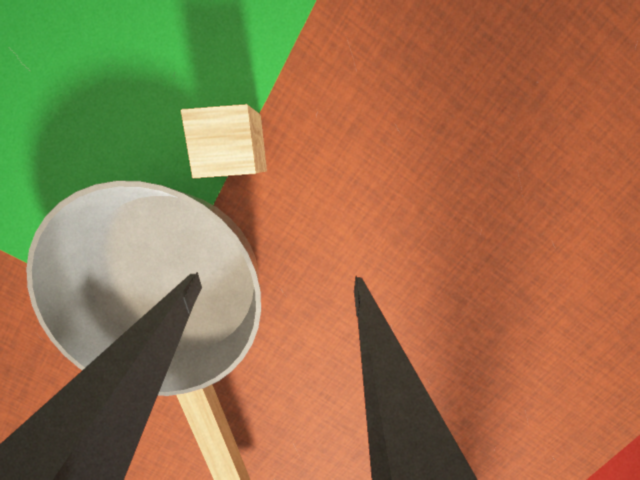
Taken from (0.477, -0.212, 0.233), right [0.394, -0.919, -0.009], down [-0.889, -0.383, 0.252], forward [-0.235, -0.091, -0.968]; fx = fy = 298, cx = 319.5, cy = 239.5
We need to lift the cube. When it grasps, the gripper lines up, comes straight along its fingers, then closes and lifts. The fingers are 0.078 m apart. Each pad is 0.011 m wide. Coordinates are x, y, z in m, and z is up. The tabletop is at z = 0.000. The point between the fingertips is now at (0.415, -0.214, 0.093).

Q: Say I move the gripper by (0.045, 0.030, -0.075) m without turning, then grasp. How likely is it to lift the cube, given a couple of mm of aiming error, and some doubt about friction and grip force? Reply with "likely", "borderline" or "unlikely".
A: unlikely

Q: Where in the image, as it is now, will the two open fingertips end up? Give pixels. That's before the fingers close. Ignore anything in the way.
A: (220, 169) and (330, 171)

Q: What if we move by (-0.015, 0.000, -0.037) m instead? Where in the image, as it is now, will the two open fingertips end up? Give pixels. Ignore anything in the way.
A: (216, 278) and (338, 281)

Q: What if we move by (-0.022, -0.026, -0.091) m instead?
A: (266, 273) and (360, 275)

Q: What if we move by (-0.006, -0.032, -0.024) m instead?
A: (265, 293) and (395, 296)

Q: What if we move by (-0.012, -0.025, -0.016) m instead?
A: (246, 303) and (382, 307)

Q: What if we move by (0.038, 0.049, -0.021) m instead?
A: (148, 169) and (295, 172)
